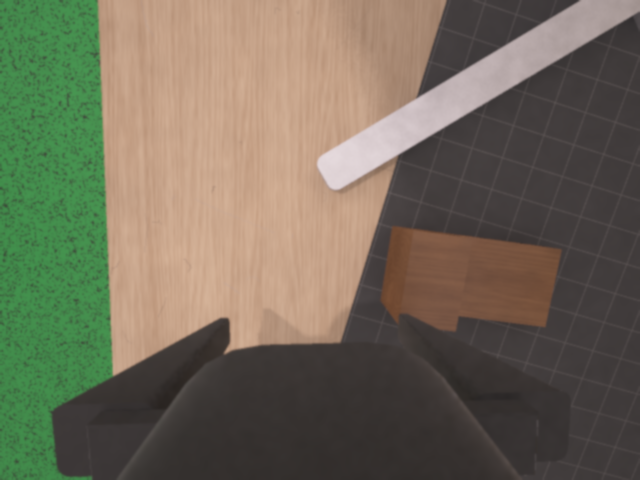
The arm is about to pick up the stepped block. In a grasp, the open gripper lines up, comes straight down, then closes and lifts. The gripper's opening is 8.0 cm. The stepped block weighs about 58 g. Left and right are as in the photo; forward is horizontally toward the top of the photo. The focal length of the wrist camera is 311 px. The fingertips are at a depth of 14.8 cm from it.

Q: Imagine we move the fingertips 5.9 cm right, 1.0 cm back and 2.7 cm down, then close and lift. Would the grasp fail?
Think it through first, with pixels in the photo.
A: Open fingertips: [347, 328] and [486, 325]
Their height above the table: 2.0 cm
Way in: clear.
The fingers overlap it by 2.0 cm from their tips.
They meet a corner or a slope.
That's too steep for friction to hold.
Answer: Yes.

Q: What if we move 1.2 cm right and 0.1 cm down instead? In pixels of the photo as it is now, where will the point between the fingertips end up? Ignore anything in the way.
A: [340, 327]
